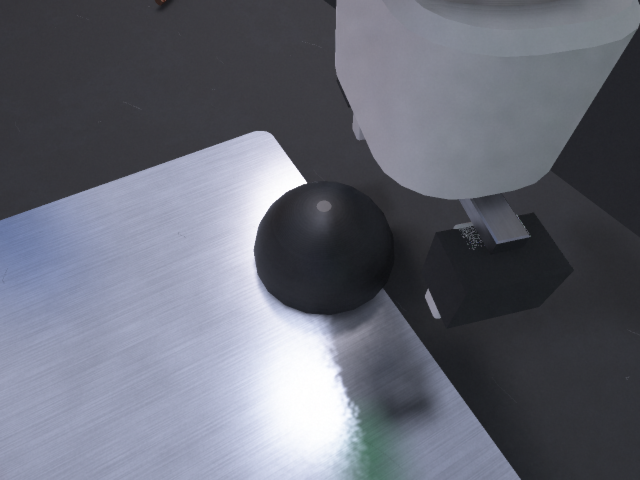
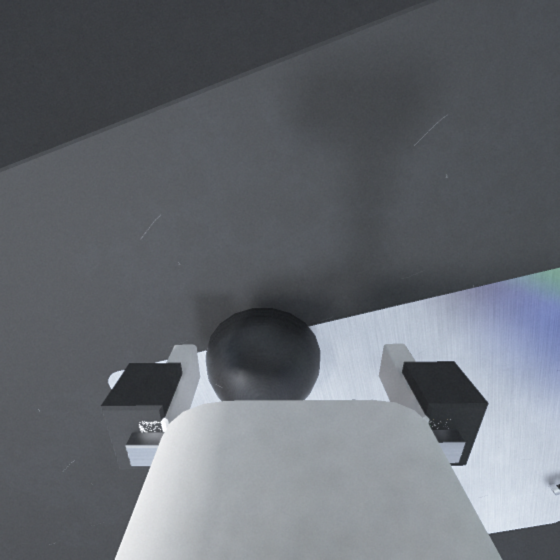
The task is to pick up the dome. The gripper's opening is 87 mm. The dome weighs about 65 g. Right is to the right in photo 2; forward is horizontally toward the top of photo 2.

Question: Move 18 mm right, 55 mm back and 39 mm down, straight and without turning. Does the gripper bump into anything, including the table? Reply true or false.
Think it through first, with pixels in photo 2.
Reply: Path of the gripper's tip: (290, 360) to (313, 389)
Height above the table: 47 mm to 7 mm
After 30 mm, a finger hits the dome at (223, 386).
Answer: true
